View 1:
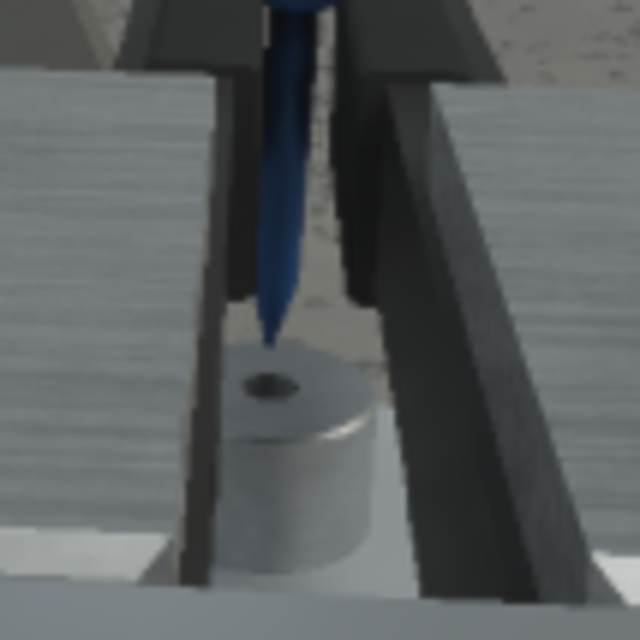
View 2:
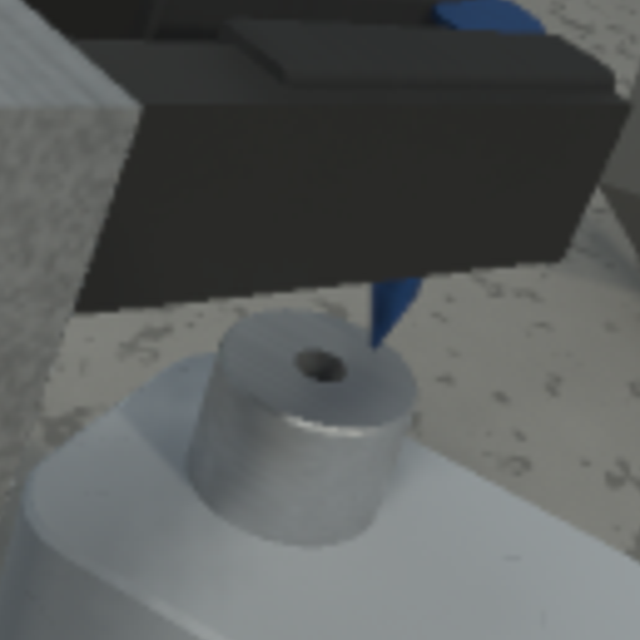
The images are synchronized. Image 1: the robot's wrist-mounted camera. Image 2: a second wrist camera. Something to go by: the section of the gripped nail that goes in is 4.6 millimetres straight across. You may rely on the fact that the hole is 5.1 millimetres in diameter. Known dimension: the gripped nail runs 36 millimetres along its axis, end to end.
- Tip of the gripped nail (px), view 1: [269, 347]
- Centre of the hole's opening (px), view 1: [270, 387]
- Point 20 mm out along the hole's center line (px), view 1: [278, 179]
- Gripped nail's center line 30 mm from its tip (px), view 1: [292, 42]
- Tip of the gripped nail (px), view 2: [374, 346]
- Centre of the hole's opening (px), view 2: [321, 366]
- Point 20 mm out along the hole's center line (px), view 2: [382, 180]
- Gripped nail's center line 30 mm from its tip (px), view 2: [469, 73]
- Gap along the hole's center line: 1 mm
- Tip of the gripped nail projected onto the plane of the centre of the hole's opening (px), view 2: [372, 352]
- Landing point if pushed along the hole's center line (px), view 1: [268, 353]
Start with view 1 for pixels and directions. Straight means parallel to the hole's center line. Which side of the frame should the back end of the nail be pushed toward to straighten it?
Left
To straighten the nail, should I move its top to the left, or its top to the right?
Top to the left
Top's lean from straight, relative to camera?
1.6° toward the camera.
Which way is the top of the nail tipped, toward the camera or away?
toward
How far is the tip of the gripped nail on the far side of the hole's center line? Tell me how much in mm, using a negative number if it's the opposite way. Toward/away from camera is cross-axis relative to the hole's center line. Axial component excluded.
7
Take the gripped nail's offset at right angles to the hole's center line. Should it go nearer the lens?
Yes
